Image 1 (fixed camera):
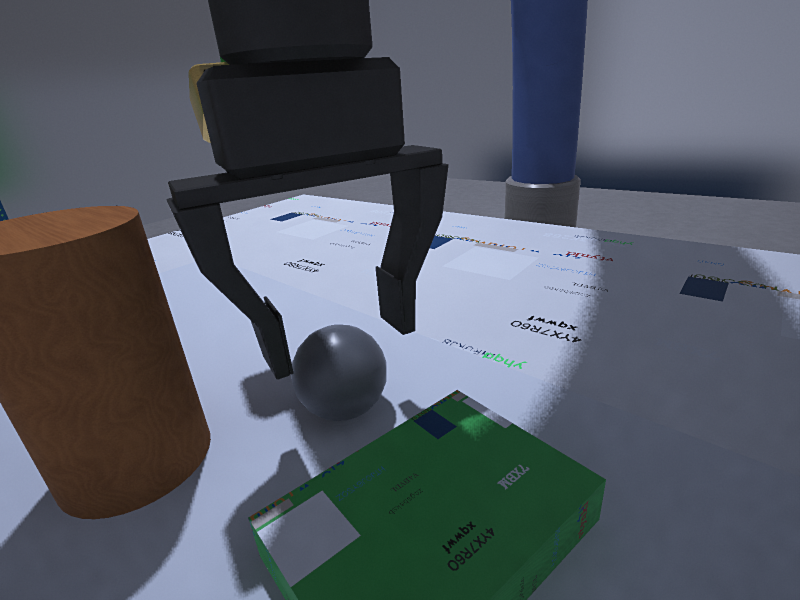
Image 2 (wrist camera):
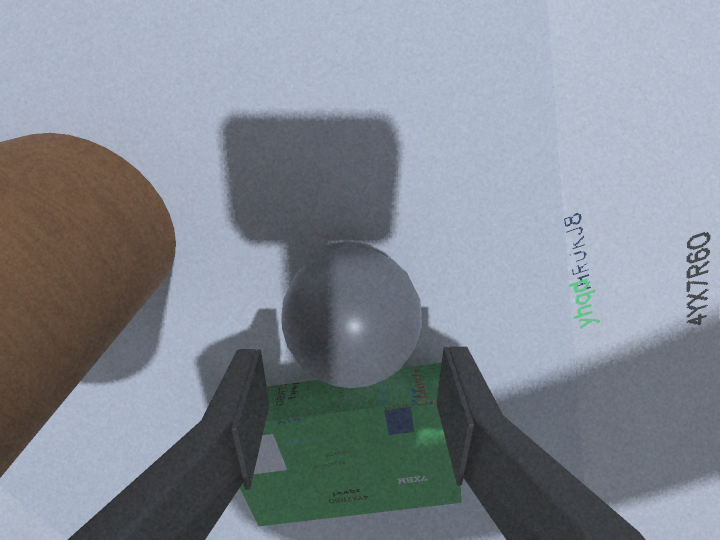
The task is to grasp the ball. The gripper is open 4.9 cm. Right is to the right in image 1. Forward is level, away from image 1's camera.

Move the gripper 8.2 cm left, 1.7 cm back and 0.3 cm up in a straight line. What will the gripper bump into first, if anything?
The wooden cylinder
